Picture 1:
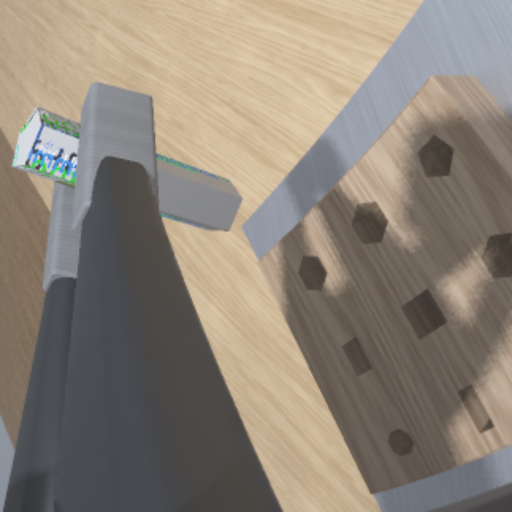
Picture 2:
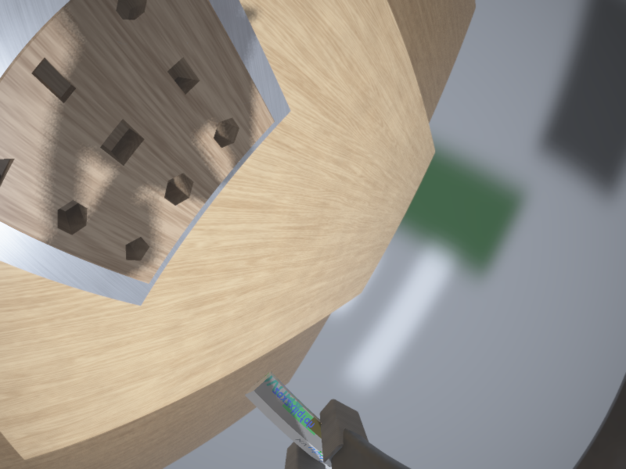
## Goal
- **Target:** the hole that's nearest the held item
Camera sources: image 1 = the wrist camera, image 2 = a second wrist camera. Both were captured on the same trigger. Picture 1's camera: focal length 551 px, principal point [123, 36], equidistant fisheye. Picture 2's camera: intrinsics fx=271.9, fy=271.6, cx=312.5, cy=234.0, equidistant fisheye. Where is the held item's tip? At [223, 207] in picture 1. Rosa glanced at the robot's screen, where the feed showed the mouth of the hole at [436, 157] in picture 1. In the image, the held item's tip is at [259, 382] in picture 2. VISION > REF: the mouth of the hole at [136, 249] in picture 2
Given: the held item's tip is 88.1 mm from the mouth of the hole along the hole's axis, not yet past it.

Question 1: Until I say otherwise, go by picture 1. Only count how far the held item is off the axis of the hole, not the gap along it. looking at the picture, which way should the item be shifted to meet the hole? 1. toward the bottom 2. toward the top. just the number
2
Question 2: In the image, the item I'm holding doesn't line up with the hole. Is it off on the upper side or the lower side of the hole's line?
lower
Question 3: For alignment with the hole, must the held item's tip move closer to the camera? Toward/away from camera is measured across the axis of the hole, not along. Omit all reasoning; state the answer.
Yes
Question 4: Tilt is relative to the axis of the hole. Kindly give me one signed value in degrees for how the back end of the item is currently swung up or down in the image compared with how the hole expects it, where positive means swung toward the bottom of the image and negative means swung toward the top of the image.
-21.1°
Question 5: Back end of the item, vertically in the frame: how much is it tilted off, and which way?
21.1°, up
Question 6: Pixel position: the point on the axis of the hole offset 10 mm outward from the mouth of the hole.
[420, 161]
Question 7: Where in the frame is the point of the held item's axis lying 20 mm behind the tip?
[147, 182]
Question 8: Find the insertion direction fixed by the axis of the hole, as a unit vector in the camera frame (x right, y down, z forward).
[0.89, 0.05, 0.46]
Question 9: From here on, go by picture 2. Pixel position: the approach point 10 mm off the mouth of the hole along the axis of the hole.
[144, 261]
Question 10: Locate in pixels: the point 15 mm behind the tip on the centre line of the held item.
[290, 414]
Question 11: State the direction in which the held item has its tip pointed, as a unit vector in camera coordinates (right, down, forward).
[-0.67, -0.73, 0.15]
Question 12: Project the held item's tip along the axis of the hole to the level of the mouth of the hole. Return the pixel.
[137, 245]
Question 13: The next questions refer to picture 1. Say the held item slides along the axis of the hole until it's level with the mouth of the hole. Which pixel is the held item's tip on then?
[433, 165]
